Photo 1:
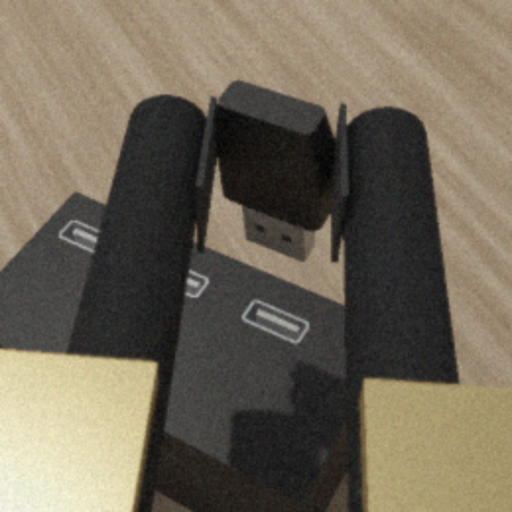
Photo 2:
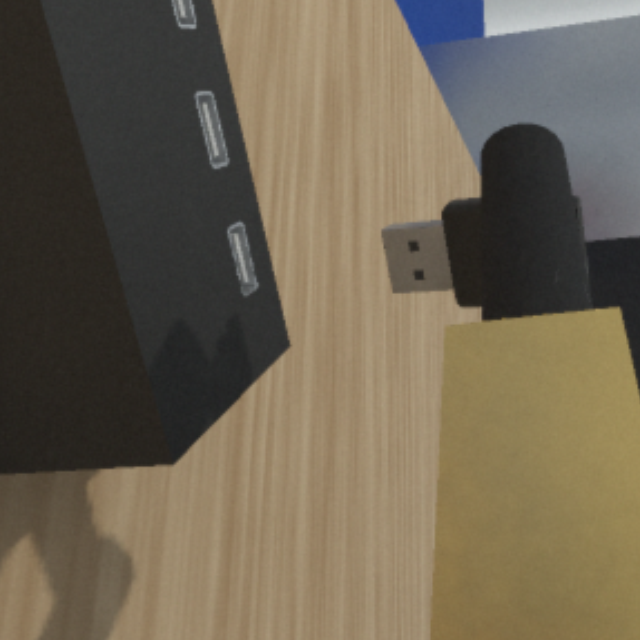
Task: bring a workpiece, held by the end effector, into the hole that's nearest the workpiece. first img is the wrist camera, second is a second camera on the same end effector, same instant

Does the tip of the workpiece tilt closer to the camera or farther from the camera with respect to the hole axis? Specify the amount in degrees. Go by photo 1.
5° farther

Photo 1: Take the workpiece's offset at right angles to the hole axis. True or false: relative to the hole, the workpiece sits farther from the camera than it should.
False

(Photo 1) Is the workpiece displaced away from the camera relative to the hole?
No

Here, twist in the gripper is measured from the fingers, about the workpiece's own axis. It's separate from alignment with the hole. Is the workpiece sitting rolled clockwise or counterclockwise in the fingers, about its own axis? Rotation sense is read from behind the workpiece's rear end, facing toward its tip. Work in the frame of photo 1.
clockwise
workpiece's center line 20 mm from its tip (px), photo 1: [275, 171]
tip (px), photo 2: [390, 258]
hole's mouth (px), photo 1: [275, 321]
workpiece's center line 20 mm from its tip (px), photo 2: [498, 250]
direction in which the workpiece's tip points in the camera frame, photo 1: [0.11, 0.57, 0.82]
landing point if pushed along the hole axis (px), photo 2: [238, 273]

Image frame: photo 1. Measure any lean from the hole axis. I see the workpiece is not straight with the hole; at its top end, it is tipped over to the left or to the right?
It is tipped to the left.
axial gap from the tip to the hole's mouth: 29.5 mm
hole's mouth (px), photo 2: [242, 259]
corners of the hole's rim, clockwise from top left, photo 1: [255, 301], [307, 324], [296, 341], [243, 318]
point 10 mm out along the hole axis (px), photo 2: [292, 254]
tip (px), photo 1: [280, 242]
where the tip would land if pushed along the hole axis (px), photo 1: [277, 334]
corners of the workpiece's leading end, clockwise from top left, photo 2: [379, 230], [389, 223], [400, 285], [392, 294]

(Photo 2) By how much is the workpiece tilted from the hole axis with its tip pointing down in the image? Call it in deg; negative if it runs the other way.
-1
